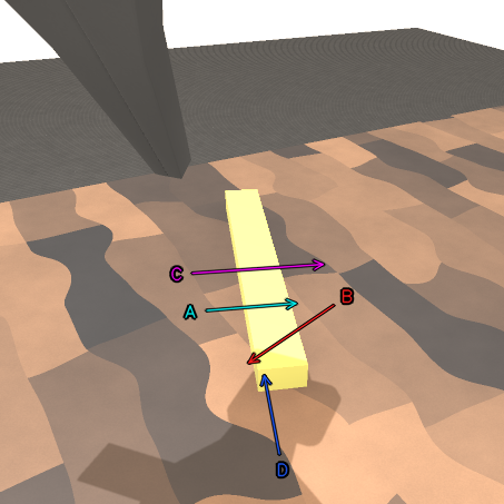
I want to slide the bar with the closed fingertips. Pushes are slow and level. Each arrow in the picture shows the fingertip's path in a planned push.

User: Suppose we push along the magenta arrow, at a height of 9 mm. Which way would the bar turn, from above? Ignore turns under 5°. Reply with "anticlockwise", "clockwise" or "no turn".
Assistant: anticlockwise
